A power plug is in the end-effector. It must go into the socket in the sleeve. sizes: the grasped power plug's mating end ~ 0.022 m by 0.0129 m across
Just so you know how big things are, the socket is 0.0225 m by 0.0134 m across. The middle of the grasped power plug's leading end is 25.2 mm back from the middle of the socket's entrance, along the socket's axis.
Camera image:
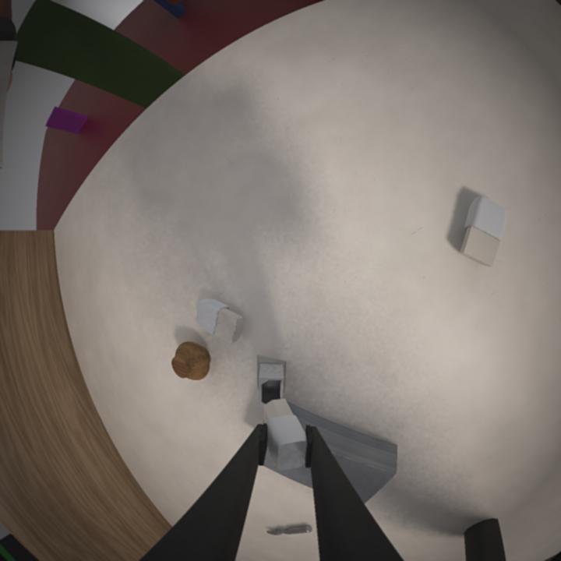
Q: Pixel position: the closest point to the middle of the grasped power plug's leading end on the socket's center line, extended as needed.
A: (270, 415)

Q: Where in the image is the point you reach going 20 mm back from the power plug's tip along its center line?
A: (282, 434)

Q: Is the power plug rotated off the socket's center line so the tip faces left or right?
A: left

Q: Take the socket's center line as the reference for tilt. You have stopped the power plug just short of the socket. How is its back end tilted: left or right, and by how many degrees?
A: Right, 13.3°

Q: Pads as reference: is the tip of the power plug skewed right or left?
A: left

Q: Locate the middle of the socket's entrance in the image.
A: (270, 393)

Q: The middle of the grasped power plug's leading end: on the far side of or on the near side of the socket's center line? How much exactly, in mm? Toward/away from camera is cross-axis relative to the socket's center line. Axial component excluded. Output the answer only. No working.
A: 1 mm to the near side

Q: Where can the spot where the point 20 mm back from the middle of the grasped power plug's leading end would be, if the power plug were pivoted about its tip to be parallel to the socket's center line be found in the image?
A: (274, 435)

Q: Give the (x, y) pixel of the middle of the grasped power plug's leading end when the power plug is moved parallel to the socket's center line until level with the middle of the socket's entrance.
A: (273, 392)

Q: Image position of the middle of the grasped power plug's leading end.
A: (274, 413)

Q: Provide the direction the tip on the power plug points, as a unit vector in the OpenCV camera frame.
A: [-0.25, -0.11, 0.96]
